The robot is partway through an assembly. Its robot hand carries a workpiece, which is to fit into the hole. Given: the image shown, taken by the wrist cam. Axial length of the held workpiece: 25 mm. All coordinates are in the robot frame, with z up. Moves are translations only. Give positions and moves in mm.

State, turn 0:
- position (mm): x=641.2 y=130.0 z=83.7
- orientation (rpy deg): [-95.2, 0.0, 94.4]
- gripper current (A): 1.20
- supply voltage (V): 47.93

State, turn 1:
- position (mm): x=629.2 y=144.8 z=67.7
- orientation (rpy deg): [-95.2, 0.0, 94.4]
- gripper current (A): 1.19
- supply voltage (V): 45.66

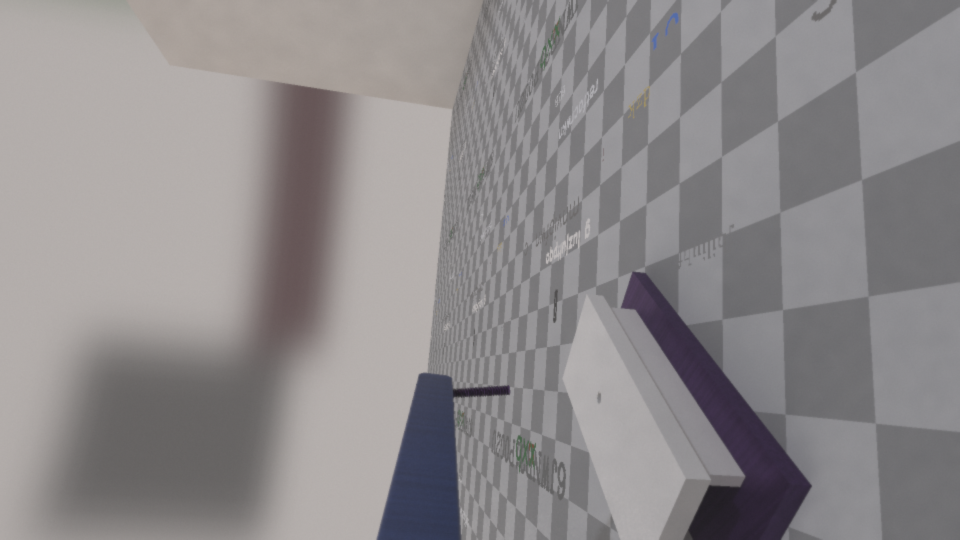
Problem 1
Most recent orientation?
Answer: [-95.2, 0.0, 94.4]

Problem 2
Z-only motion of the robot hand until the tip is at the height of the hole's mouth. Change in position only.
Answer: x=0.0 y=0.0 z=-25.9
